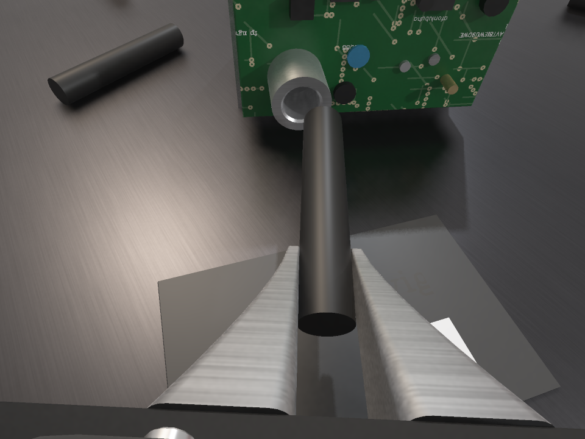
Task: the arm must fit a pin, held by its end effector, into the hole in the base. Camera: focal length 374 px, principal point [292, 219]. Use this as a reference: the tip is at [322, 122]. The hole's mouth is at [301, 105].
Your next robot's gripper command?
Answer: Swing the pin's tail end 9 degrees right, pivoting on its tip. Shift the pin 5 mm left and 2 mm towards the camera. Then push it straight in.

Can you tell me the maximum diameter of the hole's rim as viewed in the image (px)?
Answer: 38

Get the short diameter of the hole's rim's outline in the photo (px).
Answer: 32

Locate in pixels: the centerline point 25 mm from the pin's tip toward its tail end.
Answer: [323, 183]

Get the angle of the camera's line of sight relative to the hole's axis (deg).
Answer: 34

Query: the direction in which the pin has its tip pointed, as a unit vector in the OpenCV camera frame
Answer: [0.04, -0.78, 0.63]

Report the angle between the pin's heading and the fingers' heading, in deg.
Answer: 22

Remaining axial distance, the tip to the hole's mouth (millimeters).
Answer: 8 mm
